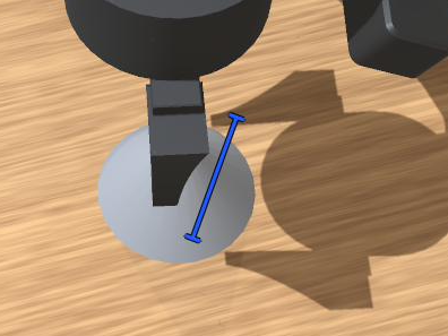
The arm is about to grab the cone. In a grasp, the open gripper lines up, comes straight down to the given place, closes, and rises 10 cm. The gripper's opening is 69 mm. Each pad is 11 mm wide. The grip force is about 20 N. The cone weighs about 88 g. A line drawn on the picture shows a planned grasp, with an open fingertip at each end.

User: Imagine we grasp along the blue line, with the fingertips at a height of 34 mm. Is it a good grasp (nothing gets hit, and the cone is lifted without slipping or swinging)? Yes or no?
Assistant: No
